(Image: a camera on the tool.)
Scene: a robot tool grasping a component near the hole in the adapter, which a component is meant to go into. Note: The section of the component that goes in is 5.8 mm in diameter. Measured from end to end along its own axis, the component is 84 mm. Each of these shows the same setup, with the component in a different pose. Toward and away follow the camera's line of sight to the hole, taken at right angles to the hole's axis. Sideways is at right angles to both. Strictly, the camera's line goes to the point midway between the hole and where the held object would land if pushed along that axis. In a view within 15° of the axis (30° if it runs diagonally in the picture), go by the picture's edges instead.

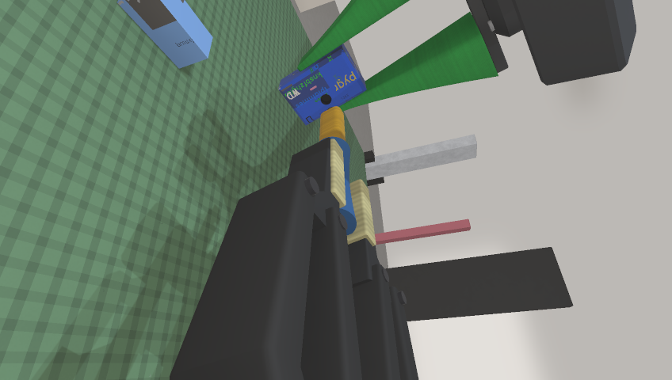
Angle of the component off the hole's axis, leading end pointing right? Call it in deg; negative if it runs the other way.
0.0

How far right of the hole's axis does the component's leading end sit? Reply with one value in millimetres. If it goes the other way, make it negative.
3.4

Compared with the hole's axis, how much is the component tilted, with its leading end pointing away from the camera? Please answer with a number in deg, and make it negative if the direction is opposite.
-0.3
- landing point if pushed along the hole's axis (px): [331, 95]

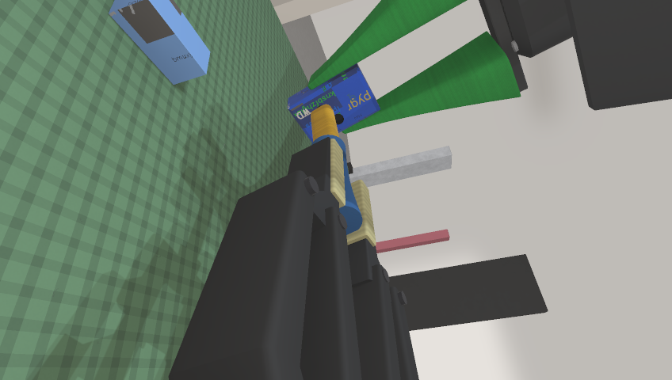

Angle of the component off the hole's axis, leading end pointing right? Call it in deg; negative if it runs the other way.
-1.2

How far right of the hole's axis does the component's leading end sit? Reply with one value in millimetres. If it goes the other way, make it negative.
-8.2

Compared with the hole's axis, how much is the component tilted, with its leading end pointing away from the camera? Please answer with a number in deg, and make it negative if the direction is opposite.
-2.6
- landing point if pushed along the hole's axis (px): [321, 107]

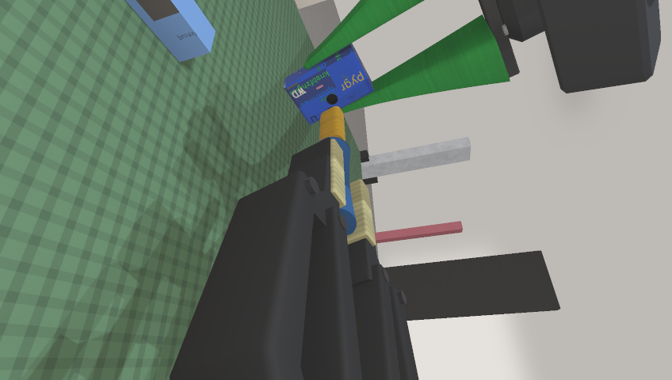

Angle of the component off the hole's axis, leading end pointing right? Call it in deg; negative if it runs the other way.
0.0

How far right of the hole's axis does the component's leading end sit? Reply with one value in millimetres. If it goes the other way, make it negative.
-0.1

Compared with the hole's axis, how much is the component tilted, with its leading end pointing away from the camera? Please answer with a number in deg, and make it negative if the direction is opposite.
0.0
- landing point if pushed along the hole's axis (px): [331, 99]

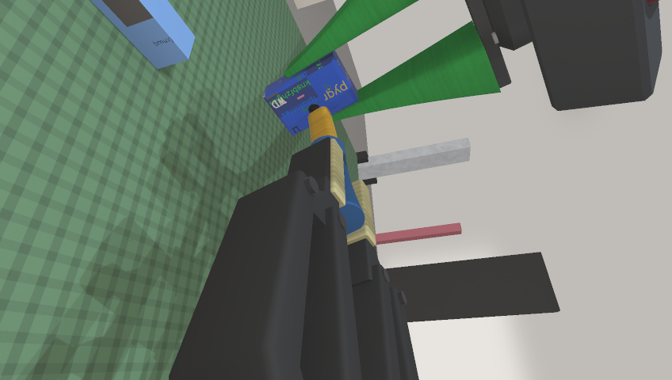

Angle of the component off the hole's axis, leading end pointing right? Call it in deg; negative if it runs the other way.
-6.8

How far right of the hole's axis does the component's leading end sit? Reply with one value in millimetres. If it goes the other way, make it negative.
2.4

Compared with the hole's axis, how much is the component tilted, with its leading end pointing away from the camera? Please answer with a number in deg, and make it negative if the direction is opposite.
1.7
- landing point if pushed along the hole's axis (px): [318, 109]

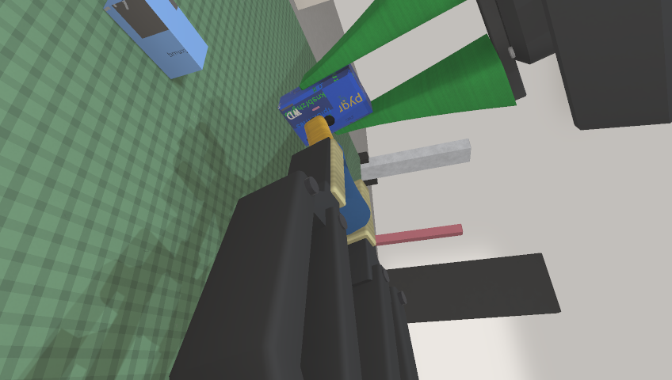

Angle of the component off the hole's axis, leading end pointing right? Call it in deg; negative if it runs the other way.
-9.6

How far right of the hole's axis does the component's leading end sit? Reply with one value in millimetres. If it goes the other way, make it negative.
-7.9

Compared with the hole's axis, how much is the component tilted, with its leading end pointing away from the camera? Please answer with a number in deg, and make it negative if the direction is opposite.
6.4
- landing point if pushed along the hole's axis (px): [314, 121]

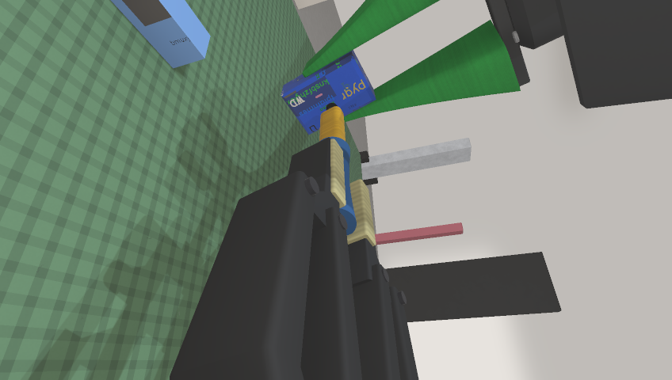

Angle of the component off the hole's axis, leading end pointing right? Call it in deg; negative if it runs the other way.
0.0

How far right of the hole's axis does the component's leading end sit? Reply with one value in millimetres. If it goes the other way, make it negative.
0.0

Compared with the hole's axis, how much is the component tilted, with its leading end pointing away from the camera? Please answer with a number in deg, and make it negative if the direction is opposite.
0.0
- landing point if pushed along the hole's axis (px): [332, 108]

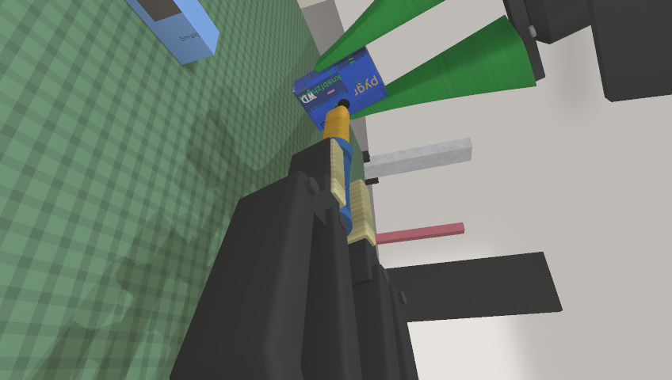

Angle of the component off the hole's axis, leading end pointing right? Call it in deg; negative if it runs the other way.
3.2

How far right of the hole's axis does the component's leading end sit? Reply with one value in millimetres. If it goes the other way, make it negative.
-3.2

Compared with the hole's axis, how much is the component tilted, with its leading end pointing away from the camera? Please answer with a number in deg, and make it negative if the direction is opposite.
-0.6
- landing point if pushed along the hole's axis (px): [337, 107]

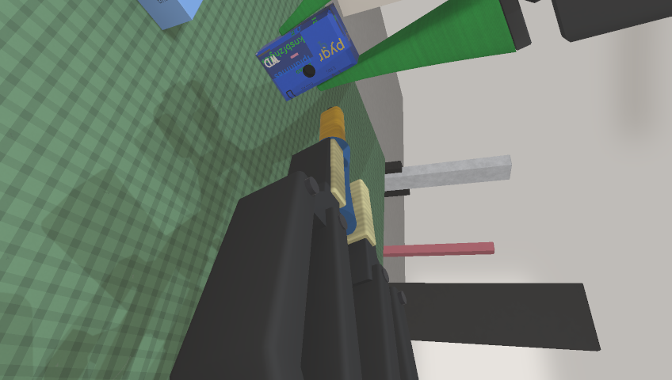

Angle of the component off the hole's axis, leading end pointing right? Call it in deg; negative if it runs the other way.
-7.6

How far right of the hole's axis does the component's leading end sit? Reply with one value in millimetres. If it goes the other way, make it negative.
18.7
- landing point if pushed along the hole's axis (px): [332, 111]
